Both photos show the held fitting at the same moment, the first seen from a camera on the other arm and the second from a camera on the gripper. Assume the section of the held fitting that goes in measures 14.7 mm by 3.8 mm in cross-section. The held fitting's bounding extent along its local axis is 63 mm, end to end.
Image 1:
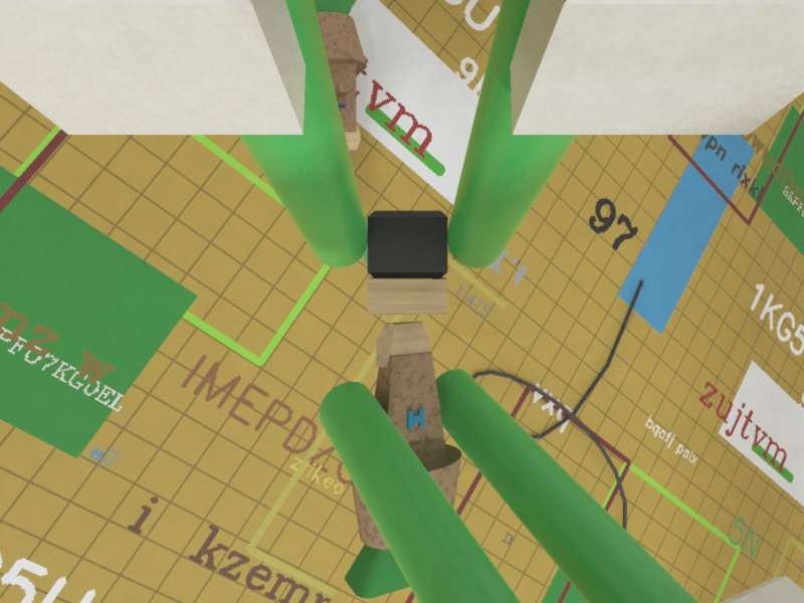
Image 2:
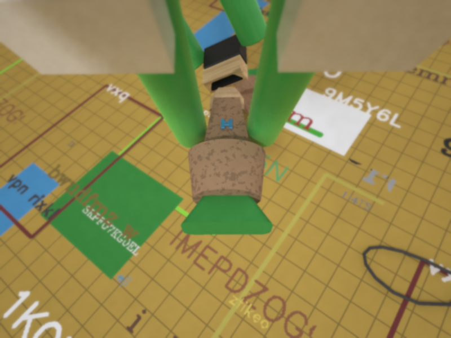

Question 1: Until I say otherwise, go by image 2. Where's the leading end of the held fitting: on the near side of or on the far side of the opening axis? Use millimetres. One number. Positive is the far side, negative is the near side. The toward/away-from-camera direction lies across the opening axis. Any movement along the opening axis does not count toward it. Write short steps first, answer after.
Image 2: tip at [226, 89], opening at [224, 81]
Image 1: tip at [406, 322], opening at [407, 313]
Let g be the gap along the axis, d the offset away from image 2's camera, and s the offset to the right in image 2
s ≈ 0.8 mm
In image 2 it looks 3.2 mm out along the axis: 0.71 g + 0.71 d = 3.2
In image 1 it looks 2.3 mm out along the axis: 0.99 g - 0.1 d - 0.05 s = 2.3
Solving: g = 2.6 mm, d = 1.9 mm
=> +1.9
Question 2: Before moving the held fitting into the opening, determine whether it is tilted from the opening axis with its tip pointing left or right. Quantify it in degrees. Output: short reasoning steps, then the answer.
Tip at [226, 89]
50 mm back along its center line: [226, 194]
If it were straight, that would be at [226, 194]
The difference has a component of 0.0 px right
At about 2.81 px/mm, that's 0.0 / 2.81 = 0.0 mm
Its back end leans asin(0.0 / 50) = 0° that way
=> 0°
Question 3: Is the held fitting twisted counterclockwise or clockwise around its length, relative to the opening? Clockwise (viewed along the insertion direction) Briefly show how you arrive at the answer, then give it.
Across its tip, its midline runs from [215, 89] to [238, 89]
Matched to the opening, that would run from [217, 93] to [236, 85]
So it's rolled about 28° clockwise
=> clockwise
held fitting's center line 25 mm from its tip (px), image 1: [406, 423]
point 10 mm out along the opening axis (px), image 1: [407, 354]
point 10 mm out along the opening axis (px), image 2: [224, 99]
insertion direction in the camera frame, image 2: [0.00, -0.87, 0.50]
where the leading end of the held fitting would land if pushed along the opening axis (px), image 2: [226, 85]
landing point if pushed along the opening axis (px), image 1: [406, 312]
